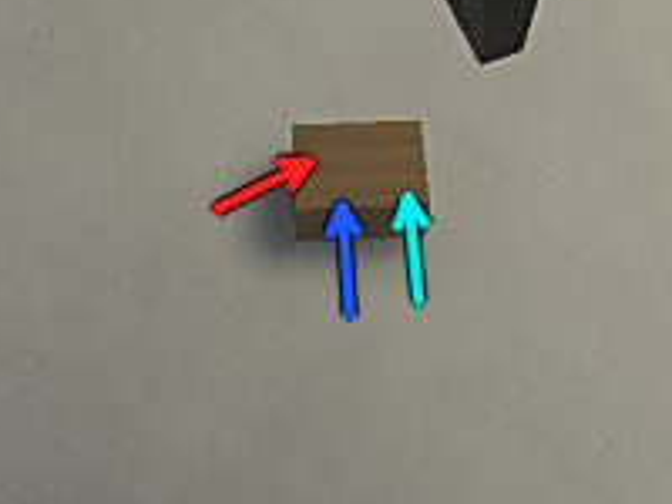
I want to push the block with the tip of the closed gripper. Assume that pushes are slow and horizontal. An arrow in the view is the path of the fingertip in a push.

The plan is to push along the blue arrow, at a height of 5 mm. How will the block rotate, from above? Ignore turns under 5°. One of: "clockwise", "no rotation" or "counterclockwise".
clockwise
